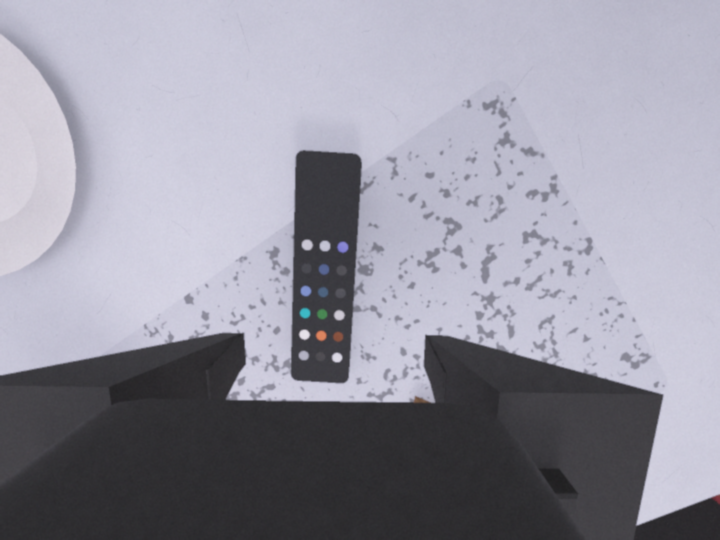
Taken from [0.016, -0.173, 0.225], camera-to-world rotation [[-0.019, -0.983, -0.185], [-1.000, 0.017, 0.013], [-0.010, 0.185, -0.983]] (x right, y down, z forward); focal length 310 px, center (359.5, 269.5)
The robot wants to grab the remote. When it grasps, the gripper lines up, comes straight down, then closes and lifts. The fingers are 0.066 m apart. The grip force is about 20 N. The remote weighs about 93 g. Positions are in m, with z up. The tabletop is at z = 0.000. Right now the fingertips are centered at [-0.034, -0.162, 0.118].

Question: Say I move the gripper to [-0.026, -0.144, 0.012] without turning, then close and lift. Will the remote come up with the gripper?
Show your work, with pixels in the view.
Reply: Open fingertips: [275, 273] and [369, 274]
Their height above the table: 0.012 m
Way in: clear.
The fingers overlap it by 0.005 m from their tips.
Width at the pads: 0.042 m
Once gripped, the pads press on it head-on.
Weight: about 93 g
Center of mass: [325, 272], 0.001 m horizontally from the middle of where it's gripped
The pads can hold that.
Answer: Yes

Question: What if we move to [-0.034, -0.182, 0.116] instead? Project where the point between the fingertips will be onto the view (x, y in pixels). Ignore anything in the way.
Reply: [390, 346]

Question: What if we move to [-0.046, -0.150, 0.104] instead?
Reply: [311, 362]

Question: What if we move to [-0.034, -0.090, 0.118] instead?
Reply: [142, 352]

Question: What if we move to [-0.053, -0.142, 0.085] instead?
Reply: [302, 355]
